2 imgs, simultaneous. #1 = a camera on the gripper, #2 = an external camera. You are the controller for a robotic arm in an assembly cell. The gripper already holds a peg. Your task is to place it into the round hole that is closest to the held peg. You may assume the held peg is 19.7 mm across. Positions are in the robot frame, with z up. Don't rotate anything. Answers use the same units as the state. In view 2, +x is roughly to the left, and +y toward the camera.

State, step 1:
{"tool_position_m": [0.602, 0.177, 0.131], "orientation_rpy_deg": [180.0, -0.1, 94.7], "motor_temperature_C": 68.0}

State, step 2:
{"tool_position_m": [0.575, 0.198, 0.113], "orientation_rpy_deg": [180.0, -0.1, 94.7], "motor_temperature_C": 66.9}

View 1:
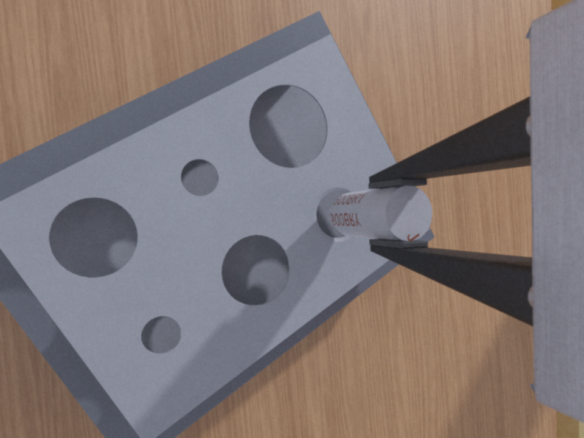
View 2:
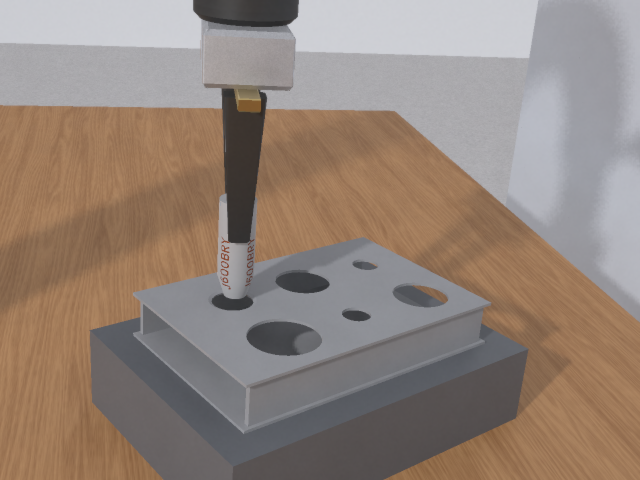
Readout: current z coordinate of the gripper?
0.113
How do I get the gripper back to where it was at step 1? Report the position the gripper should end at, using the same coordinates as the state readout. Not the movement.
[0.602, 0.177, 0.131]
